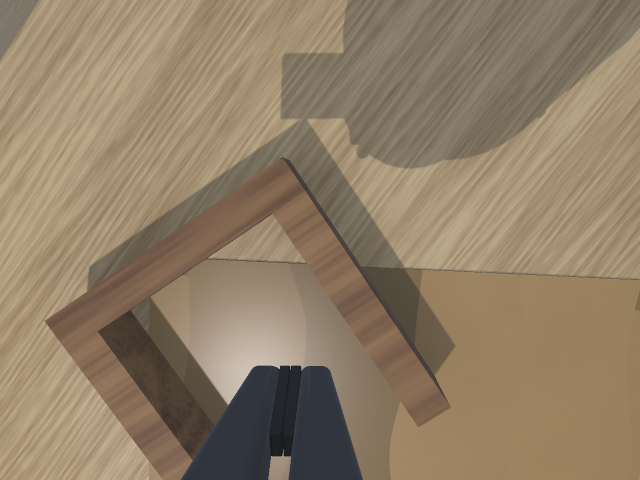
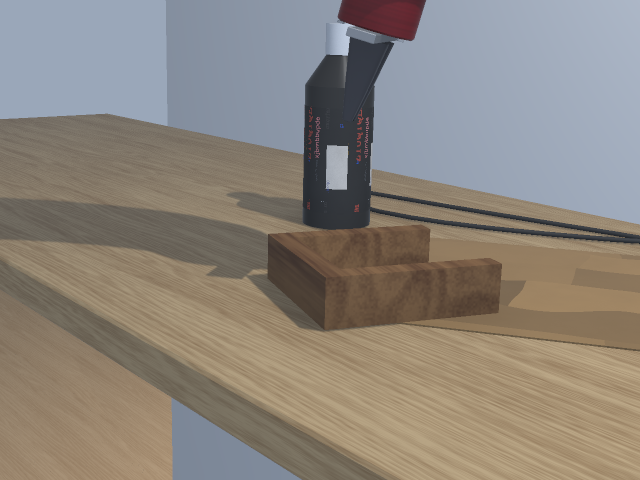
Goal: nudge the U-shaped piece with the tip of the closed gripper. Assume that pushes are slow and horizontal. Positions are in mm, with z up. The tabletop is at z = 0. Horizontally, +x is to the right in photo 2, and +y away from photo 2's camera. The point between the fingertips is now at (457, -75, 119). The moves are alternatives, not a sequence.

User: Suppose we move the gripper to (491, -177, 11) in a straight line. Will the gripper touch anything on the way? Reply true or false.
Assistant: true

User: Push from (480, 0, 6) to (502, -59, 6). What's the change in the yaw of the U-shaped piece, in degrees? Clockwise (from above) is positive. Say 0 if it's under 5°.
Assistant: 18

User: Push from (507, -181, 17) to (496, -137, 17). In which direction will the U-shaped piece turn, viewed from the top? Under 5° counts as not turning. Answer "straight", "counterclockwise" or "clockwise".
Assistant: counterclockwise

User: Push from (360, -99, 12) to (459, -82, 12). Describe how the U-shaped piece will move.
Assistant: It slides, and turns clockwise by about 30° (seen from above).

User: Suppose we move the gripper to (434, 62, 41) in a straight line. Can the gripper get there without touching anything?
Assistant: No

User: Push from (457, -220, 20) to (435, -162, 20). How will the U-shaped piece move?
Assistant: It slides, and turns clockwise by about 10° (seen from above).

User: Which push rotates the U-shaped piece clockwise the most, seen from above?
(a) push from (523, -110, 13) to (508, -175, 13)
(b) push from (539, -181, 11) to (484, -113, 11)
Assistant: (a)

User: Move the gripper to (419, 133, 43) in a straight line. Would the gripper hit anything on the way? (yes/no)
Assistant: yes

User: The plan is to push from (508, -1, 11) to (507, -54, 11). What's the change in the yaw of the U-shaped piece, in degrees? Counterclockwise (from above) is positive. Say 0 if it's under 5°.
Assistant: -17

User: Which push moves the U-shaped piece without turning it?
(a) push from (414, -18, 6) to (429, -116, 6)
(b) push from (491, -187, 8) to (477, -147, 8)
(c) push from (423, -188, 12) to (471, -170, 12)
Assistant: (b)
